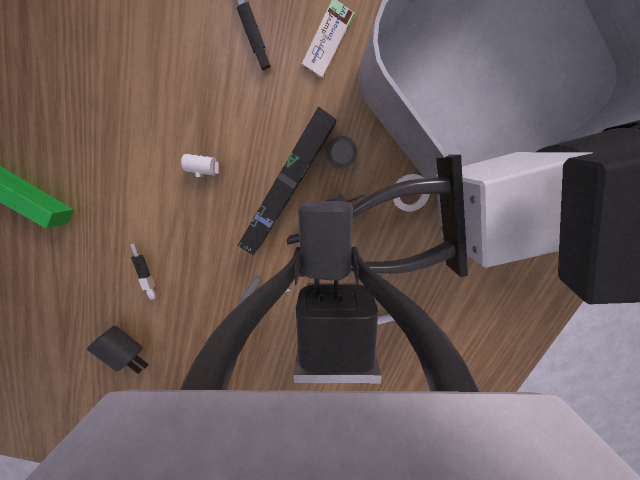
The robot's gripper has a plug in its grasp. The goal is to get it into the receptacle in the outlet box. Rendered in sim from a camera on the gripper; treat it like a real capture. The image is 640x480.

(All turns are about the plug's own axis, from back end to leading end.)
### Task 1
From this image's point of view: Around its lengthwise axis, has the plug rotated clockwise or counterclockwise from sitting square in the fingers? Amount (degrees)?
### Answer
13° clockwise

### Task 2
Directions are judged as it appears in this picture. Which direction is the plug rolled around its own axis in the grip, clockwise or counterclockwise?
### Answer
Clockwise
